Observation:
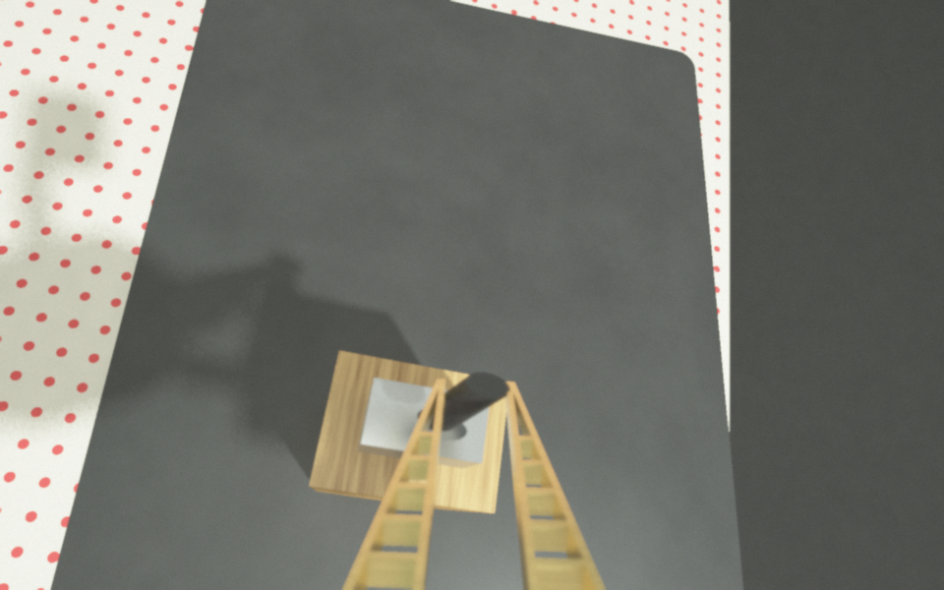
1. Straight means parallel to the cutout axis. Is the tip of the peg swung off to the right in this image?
No.

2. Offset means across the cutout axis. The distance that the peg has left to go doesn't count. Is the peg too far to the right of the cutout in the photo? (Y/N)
N

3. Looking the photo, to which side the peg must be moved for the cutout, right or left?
Right

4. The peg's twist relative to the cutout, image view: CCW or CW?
CCW

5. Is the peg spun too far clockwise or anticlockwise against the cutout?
anticlockwise

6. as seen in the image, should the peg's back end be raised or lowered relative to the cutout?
it should be lowered.

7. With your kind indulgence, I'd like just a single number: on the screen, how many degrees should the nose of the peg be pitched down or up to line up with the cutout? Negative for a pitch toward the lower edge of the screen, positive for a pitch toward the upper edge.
+10°

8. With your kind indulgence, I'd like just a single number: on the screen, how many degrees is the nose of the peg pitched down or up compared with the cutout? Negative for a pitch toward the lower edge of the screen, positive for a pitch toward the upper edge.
-10°
